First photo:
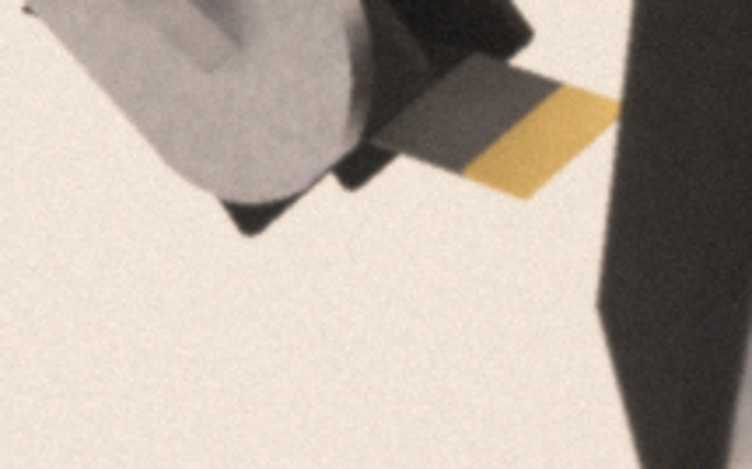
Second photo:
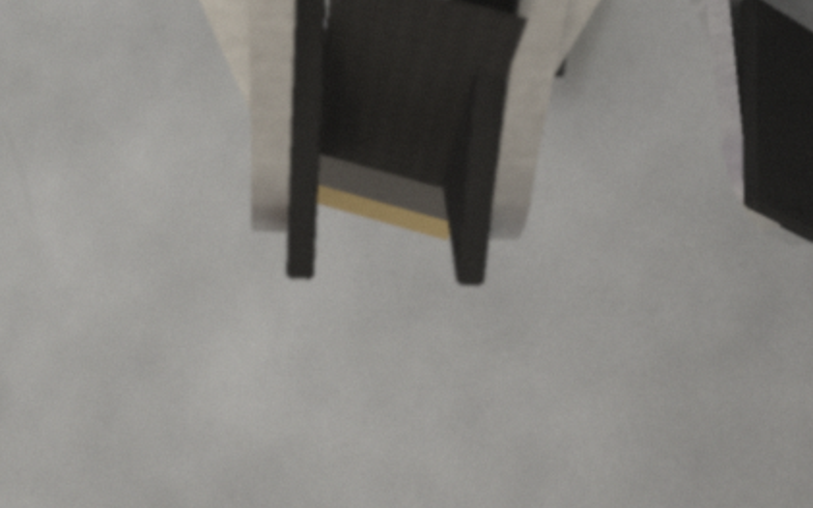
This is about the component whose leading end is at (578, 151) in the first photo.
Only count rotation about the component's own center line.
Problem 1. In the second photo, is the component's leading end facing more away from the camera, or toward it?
Away
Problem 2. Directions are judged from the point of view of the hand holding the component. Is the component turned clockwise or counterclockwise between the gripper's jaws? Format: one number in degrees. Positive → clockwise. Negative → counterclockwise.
14.4
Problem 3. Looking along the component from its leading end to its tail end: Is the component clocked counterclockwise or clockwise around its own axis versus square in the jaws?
Counterclockwise
